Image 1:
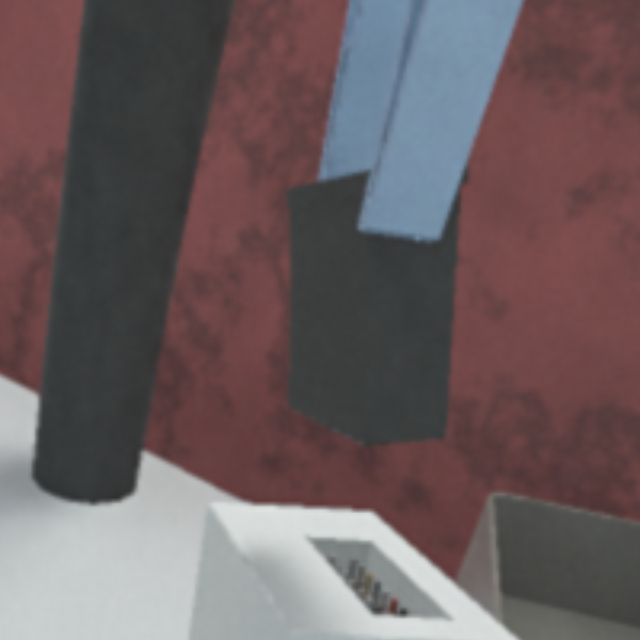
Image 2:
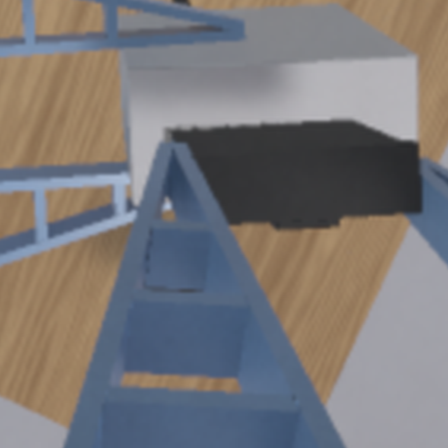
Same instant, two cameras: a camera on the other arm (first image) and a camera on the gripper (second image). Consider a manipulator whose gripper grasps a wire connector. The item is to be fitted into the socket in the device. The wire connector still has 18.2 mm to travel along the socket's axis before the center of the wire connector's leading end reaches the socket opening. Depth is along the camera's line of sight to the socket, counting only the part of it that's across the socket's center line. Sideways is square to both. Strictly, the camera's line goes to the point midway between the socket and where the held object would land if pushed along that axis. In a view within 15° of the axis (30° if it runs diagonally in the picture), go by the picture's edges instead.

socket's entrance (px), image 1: (372, 574)
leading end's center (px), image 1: (358, 422)
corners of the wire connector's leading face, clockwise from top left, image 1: (288, 408), (355, 403), (446, 439), (362, 446)
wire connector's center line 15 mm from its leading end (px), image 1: (362, 285)
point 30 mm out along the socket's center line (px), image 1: (425, 319)
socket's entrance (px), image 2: (245, 149)
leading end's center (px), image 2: (261, 152)
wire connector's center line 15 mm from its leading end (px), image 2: (285, 169)
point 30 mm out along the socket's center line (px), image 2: (278, 213)
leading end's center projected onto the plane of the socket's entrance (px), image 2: (243, 119)
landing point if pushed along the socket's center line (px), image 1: (329, 572)
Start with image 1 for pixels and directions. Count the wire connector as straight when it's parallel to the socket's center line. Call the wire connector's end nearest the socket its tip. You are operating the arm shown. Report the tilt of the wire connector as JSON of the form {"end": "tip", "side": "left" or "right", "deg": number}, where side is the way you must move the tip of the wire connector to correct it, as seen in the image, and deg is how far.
{"end": "tip", "side": "left", "deg": 9}
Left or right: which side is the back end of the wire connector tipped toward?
Left
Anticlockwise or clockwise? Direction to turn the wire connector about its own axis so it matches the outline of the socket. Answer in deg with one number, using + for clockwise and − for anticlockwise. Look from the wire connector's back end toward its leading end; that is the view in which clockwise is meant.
1
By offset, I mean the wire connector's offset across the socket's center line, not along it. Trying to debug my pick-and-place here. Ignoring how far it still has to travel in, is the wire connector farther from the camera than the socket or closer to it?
Closer
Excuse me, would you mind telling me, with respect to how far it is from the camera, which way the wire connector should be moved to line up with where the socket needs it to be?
Farther from the camera
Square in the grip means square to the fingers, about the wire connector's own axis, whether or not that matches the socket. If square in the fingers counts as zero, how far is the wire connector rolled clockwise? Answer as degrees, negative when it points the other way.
-8
